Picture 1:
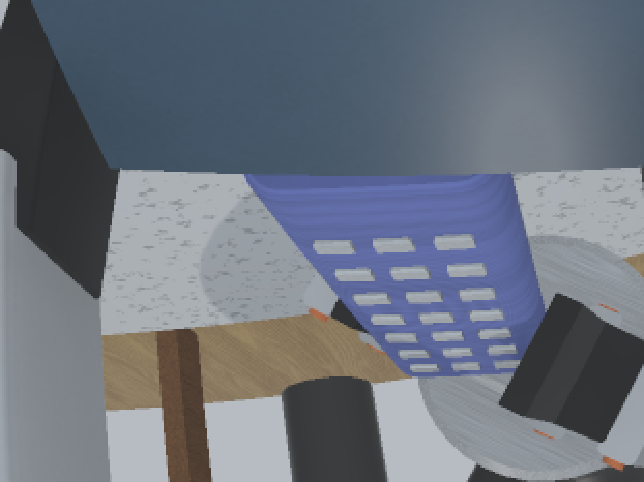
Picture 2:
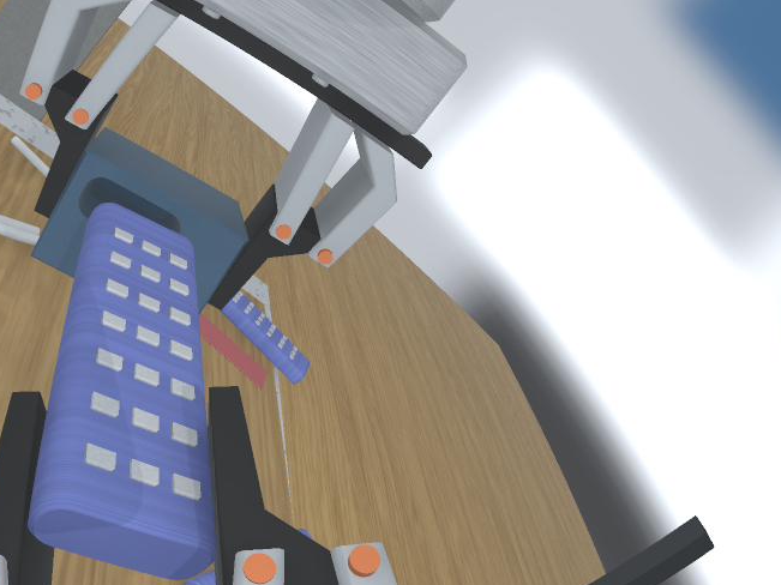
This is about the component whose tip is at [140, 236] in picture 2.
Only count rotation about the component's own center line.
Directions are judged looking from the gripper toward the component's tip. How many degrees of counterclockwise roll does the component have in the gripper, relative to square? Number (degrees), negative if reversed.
-30.7

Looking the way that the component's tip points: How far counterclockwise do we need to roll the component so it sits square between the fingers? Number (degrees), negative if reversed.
30.7

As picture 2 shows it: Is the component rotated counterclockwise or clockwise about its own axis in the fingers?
Clockwise

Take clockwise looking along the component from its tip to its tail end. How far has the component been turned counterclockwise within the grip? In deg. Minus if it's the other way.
30.7
